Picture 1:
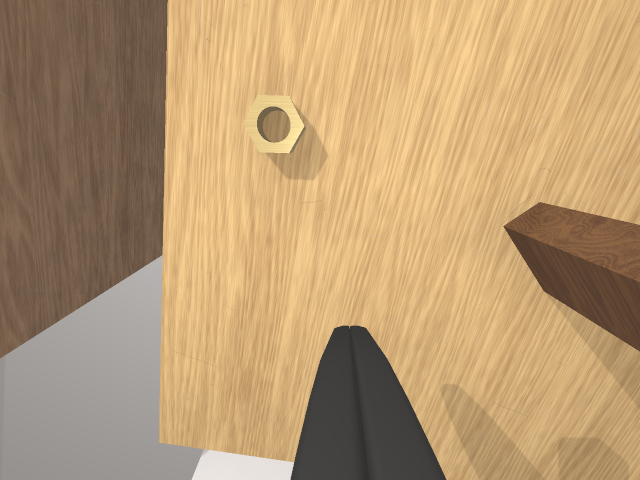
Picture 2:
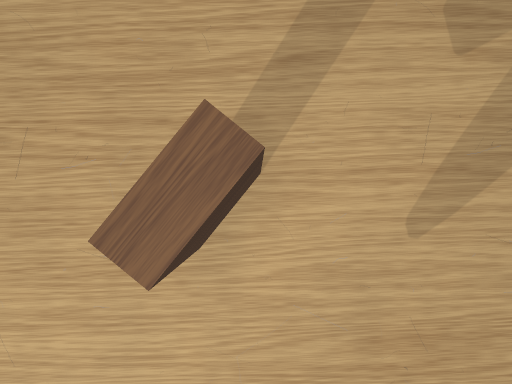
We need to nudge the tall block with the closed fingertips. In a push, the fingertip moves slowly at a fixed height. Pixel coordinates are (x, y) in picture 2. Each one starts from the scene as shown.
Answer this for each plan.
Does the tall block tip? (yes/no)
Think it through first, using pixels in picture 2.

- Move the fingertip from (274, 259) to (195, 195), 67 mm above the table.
Center of mass: (201, 196)
The push is 67 mm up, and the edge of the base is 14 mm past the center of mass.
Tipping takes table friction over about 0.2, and most tables have more.
Answer: yes

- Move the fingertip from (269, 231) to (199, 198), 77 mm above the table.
Center of mass: (201, 196)
The push is 77 mm up, and the edge of the base is 15 mm past the center of mass.
Tipping takes table friction over about 0.2, and most tables have more.
Answer: yes
